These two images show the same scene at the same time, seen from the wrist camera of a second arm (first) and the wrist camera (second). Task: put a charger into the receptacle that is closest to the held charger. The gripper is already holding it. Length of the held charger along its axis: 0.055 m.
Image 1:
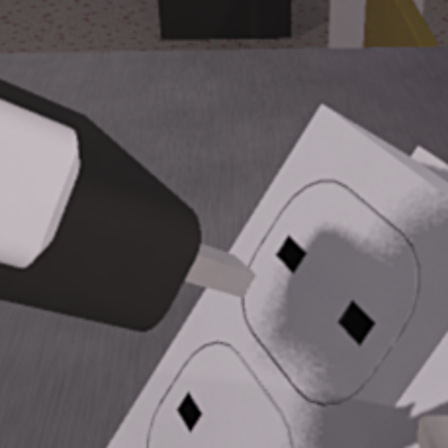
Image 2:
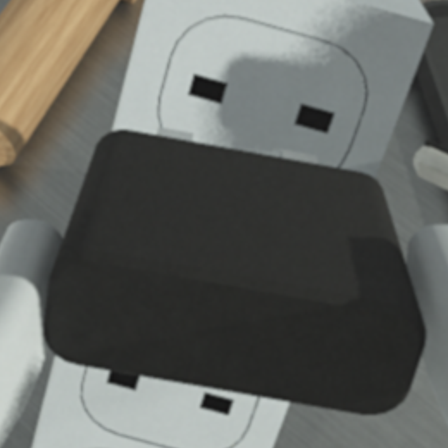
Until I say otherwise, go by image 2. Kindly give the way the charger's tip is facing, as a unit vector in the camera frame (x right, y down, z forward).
[0.05, -0.39, 0.92]

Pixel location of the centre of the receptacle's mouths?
(261, 103)

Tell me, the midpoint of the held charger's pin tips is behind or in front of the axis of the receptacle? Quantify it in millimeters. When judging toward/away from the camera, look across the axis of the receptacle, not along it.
0.7 mm behind

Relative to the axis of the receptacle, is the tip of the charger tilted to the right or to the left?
Left

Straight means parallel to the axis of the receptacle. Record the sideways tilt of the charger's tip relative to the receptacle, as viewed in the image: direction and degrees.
Left, 1.6°

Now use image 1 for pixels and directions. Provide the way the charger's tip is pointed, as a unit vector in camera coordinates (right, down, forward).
[0.68, 0.25, 0.69]

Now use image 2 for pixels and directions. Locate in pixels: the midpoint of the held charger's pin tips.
(235, 150)

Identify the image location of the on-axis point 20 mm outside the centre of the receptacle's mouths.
(260, 143)

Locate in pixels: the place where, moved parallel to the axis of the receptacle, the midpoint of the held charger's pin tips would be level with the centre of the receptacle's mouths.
(239, 105)

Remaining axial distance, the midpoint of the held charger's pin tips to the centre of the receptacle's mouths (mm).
22.4 mm

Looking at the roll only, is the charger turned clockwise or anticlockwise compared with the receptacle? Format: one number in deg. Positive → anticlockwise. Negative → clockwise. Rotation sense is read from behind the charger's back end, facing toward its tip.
4.8

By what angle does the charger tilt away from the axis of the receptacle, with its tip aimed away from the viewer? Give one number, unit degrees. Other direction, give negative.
-1.2

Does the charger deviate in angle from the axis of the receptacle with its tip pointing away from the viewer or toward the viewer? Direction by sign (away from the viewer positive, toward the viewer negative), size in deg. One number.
-1.2

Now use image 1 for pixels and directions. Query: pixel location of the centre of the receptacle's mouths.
(321, 286)

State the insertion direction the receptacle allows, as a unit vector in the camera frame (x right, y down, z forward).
[0.69, 0.28, 0.67]

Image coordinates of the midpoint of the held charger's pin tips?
(206, 244)

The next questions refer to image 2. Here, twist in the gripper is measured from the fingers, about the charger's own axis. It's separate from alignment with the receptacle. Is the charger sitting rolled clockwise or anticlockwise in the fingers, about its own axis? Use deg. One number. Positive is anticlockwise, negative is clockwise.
-10.8

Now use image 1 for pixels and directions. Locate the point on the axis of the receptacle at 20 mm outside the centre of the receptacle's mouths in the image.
(234, 253)

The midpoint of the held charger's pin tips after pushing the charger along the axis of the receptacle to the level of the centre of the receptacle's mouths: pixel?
(305, 281)
